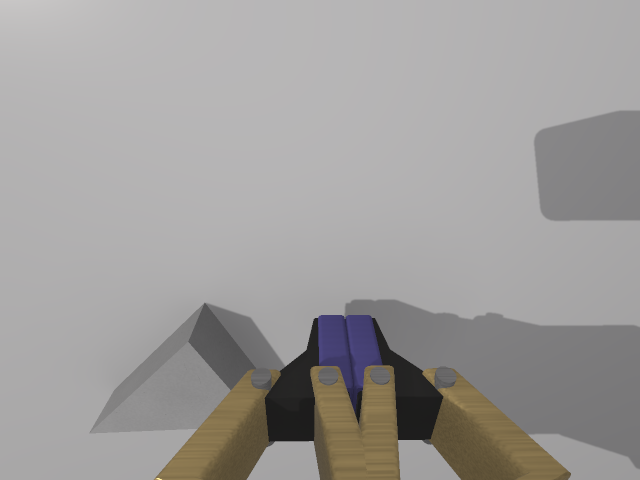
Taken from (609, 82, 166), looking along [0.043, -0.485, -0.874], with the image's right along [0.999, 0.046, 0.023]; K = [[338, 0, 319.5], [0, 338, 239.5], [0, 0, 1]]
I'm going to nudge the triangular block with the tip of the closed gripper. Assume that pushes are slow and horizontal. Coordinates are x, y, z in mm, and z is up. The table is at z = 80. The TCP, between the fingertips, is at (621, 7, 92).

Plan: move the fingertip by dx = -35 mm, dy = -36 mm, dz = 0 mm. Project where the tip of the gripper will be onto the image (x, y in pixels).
(236, 414)

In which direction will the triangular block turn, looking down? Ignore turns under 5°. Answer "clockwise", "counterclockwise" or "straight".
clockwise

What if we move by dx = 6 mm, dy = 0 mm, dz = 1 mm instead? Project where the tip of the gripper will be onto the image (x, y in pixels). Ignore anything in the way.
(365, 343)

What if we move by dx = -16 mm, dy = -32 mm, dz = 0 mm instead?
(288, 405)
